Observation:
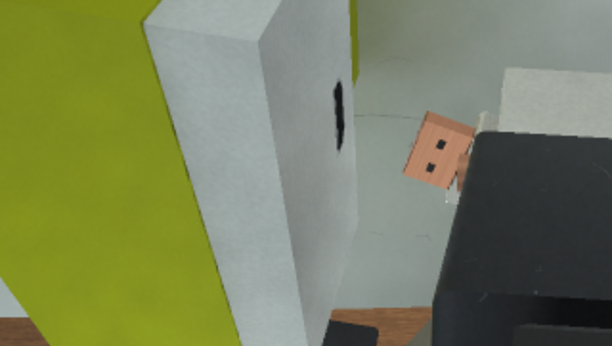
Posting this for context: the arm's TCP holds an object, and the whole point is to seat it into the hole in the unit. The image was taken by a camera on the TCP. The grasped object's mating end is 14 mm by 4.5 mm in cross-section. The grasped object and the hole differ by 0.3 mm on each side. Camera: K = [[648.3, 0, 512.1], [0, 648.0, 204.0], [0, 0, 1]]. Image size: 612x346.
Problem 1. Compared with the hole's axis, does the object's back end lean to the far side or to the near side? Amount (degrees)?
9° to the far side
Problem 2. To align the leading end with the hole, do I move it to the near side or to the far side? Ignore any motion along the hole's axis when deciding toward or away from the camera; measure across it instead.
Far side
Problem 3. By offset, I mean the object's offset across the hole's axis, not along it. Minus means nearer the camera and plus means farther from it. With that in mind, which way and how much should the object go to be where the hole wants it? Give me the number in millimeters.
+3.6 mm
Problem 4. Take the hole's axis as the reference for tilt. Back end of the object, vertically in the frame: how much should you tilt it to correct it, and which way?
11°, up
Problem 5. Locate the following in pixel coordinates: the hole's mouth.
(339, 115)
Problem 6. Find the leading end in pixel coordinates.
(415, 140)
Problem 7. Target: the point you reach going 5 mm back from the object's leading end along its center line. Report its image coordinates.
(441, 149)
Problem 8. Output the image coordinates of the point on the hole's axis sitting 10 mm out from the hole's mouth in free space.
(394, 123)
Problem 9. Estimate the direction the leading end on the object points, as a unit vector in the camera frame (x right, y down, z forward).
[-0.92, -0.32, -0.23]
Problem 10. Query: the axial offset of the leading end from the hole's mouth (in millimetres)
14.5
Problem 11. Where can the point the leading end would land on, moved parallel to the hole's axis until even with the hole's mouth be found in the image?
(333, 128)
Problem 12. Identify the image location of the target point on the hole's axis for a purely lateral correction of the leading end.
(418, 127)
